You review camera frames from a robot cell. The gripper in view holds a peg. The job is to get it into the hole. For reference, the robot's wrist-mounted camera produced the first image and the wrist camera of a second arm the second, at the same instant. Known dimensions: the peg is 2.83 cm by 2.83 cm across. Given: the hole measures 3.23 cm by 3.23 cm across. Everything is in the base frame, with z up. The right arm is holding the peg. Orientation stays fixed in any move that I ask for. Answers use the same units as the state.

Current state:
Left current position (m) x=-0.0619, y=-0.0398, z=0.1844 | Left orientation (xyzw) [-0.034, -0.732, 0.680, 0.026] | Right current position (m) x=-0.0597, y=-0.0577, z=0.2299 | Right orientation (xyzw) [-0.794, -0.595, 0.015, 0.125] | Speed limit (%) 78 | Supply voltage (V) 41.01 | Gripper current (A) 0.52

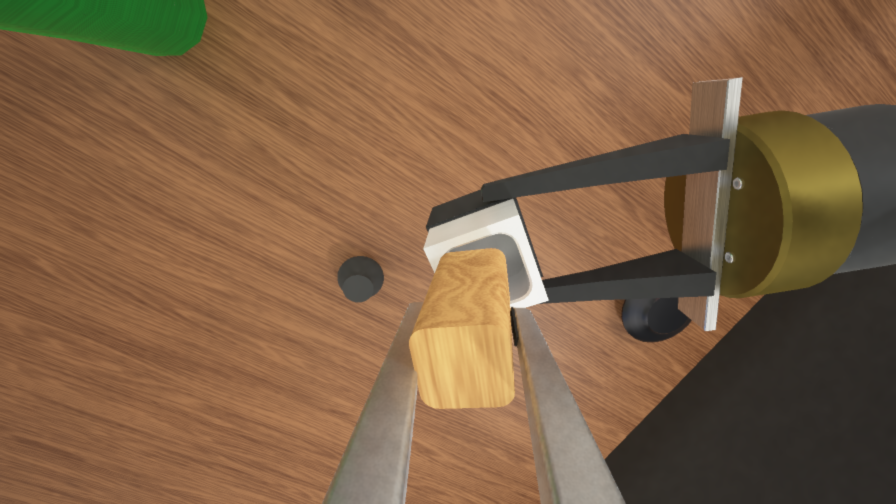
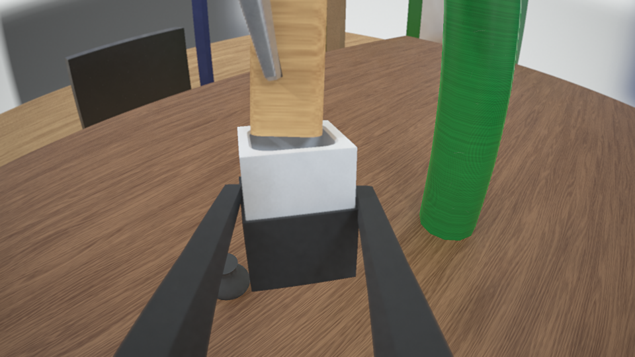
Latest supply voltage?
41.01 V
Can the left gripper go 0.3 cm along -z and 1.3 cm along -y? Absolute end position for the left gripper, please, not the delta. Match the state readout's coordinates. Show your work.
Now at x=-0.0619, y=-0.0398, z=0.1844
Move by x=0.0000, y=-0.0130, z=-0.0030
x: -0.0619 + 0.0000 = -0.0619
y: -0.0398 - 0.0130 = -0.0528
z: 0.1844 - 0.0030 = 0.1814
Answer: x=-0.0619, y=-0.0528, z=0.1814
